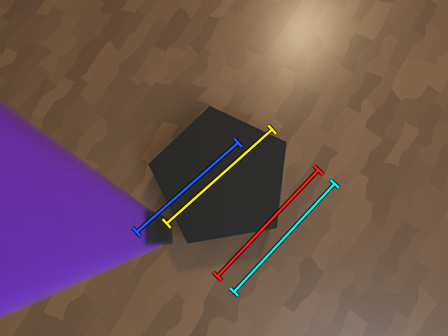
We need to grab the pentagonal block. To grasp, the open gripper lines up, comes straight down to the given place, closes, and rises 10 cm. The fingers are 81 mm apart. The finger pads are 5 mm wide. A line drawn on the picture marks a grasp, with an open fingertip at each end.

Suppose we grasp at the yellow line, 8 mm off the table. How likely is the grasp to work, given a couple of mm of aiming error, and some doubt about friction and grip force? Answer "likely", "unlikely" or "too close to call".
likely
